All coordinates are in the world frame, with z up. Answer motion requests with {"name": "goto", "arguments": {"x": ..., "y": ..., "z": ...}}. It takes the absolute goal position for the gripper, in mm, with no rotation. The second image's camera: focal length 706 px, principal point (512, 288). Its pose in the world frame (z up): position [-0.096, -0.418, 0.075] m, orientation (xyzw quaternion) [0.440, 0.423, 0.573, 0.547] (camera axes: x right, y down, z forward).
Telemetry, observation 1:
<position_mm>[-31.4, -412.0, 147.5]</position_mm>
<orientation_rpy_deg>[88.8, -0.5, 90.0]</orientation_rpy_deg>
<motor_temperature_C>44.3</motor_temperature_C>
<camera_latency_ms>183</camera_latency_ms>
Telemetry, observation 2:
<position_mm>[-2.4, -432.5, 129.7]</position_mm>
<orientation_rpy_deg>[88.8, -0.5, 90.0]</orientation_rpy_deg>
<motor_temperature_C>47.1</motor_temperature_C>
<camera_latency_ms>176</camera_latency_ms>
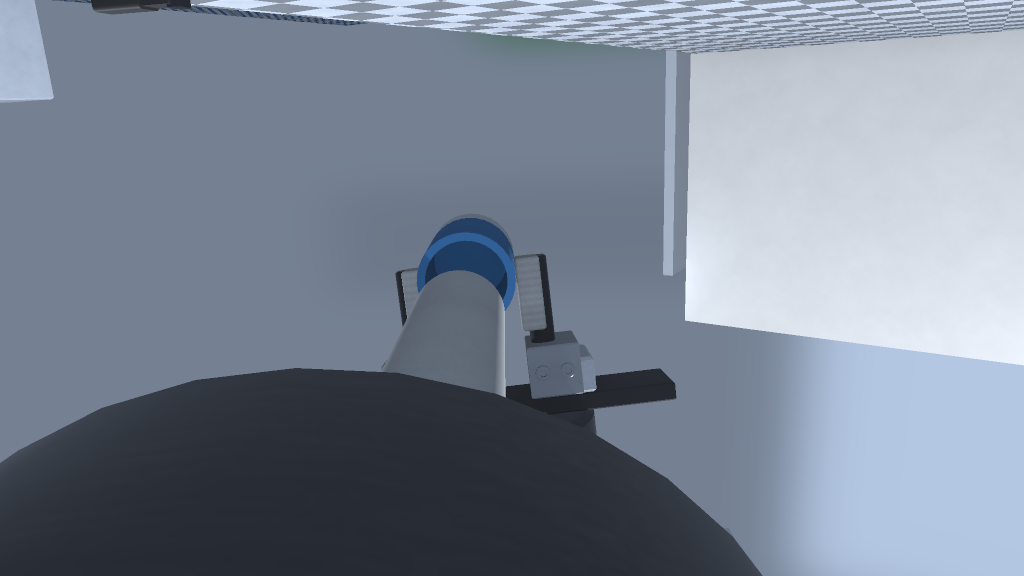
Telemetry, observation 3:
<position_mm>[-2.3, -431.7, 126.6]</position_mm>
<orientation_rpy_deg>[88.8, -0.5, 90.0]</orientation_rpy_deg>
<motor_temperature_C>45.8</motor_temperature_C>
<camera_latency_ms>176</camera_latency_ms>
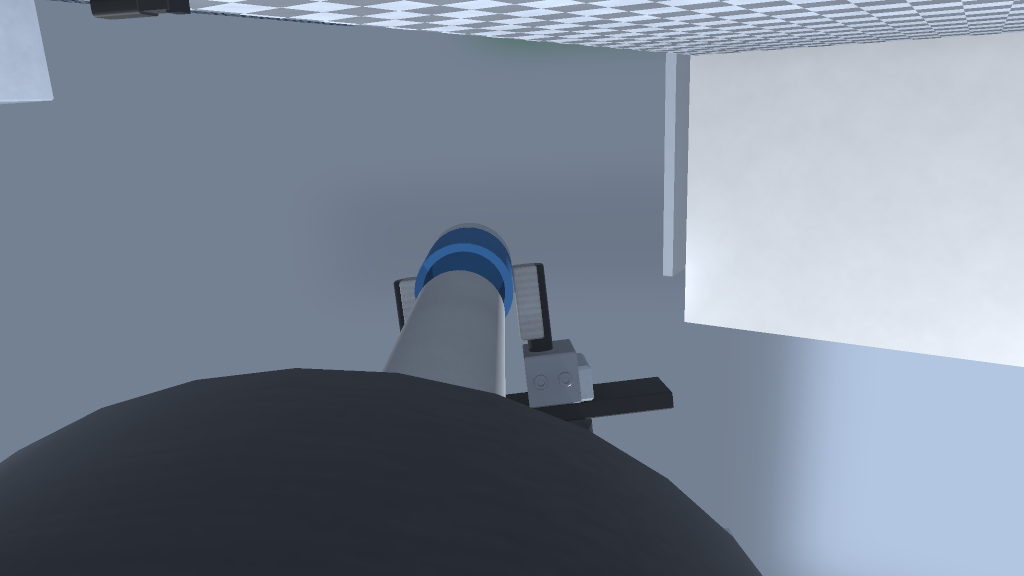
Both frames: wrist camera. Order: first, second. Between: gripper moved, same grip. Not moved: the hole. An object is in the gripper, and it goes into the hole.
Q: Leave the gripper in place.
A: {"name": "goto", "arguments": {"x": -2.3, "y": -431.7, "z": 126.6}}
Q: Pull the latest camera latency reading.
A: 176 ms
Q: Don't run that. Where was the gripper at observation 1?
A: [-31.4, -412.0, 147.5]
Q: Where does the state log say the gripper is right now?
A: [-2.3, -431.7, 126.6]
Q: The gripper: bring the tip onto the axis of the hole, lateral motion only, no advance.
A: {"name": "goto", "arguments": {"x": -2.3, "y": -431.9, "z": 126.6}}
